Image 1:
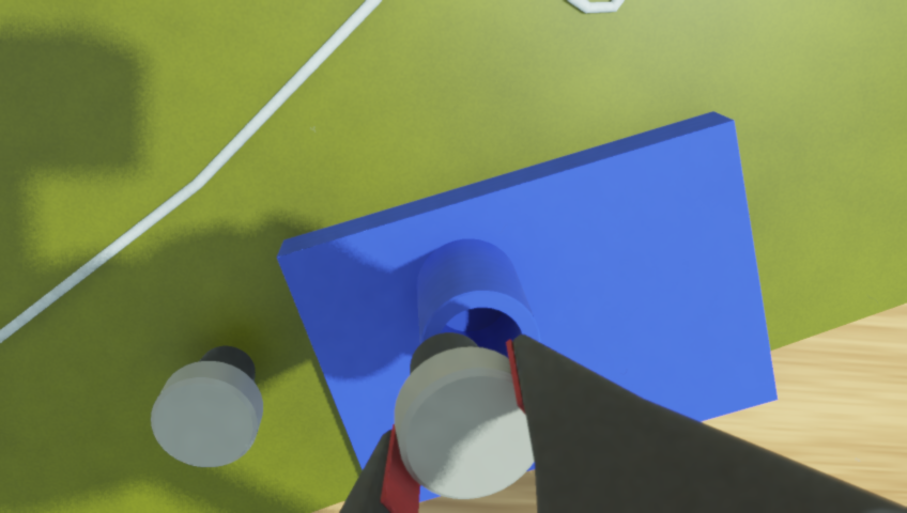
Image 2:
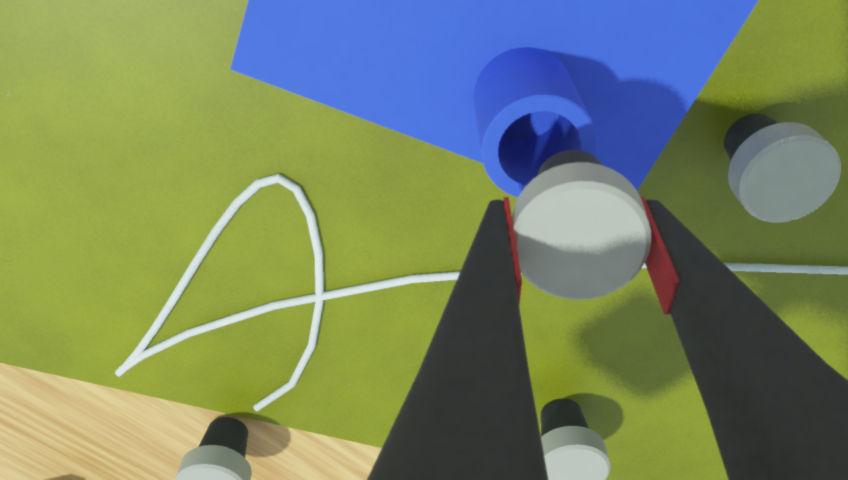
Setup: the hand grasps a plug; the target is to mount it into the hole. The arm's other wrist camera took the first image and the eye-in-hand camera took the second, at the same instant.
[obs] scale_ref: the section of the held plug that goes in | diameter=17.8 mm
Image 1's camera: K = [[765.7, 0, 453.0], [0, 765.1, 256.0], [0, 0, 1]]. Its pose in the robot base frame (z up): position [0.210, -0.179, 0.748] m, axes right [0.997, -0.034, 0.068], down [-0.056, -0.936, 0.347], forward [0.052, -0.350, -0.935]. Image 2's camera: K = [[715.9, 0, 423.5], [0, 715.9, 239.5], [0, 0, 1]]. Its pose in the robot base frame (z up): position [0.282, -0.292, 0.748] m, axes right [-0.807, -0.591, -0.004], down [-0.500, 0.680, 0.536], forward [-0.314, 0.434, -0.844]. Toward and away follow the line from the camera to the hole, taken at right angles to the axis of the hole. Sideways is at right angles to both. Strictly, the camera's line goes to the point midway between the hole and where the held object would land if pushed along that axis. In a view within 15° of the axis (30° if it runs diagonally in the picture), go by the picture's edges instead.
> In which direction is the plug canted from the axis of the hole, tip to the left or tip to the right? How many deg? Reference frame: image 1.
Left, 6.8°

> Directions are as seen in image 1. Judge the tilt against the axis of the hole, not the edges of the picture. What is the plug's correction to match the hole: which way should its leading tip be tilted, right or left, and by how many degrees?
Right, 6.8 degrees

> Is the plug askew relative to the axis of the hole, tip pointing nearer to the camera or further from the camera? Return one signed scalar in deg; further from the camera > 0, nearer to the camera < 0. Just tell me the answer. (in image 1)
1.1
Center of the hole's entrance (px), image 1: (480, 347)
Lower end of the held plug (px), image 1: (446, 366)
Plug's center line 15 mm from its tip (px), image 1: (460, 403)
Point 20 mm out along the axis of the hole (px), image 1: (491, 397)
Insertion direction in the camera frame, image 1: [-0.07, -0.35, 0.94]
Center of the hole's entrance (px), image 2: (539, 150)
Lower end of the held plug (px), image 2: (571, 182)
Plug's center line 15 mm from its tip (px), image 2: (576, 215)
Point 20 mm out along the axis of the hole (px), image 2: (553, 194)
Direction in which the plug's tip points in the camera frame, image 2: [0.12, -0.50, 0.86]
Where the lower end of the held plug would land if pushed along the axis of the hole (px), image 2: (566, 167)
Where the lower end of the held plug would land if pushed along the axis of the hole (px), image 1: (444, 350)

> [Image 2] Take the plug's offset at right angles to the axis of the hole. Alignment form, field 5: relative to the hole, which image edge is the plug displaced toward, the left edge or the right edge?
Right edge

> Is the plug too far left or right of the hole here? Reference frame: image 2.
right
